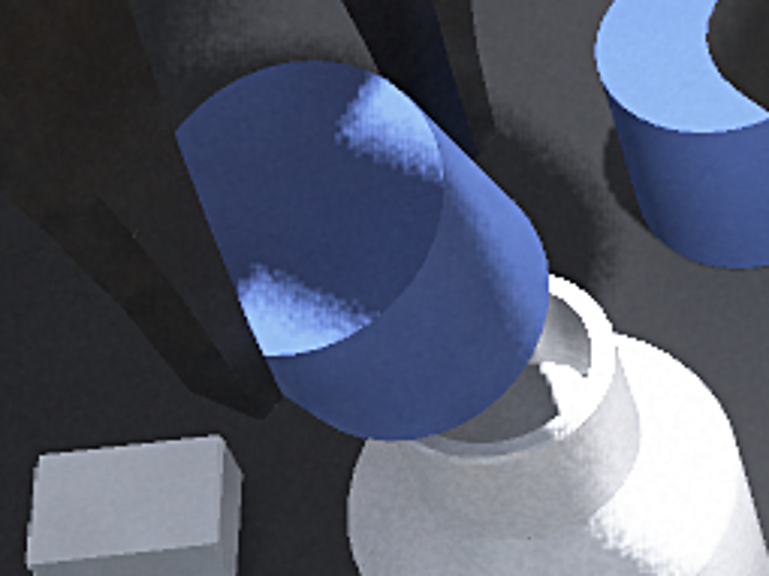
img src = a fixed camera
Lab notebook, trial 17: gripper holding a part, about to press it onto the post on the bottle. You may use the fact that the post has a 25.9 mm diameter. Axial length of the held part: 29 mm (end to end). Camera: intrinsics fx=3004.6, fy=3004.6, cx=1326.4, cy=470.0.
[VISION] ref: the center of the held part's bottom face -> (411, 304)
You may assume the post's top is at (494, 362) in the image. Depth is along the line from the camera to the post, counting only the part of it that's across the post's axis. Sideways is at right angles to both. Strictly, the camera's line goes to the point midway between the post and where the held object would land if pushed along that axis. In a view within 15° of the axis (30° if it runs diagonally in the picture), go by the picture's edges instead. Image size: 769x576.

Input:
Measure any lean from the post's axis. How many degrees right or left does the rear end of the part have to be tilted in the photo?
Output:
13.3° right.
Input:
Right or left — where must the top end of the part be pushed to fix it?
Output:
It must be pushed to the right.
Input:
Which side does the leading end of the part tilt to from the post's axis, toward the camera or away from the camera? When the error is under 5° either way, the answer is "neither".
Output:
away
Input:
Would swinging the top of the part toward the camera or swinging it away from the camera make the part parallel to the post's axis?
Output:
away
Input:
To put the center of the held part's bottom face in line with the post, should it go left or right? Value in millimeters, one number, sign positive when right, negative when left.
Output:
+6
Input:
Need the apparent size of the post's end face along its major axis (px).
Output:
234 px
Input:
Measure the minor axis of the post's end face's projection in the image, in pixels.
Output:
180 px
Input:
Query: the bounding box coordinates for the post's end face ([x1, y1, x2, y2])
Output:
[378, 270, 608, 457]
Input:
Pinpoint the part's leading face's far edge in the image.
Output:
(356, 189)
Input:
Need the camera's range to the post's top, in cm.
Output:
33.9 cm
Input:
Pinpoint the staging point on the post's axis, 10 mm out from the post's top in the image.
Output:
(473, 307)
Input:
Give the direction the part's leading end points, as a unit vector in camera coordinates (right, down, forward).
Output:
[0.11, 0.28, 0.95]
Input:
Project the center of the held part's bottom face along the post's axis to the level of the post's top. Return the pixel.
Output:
(437, 368)
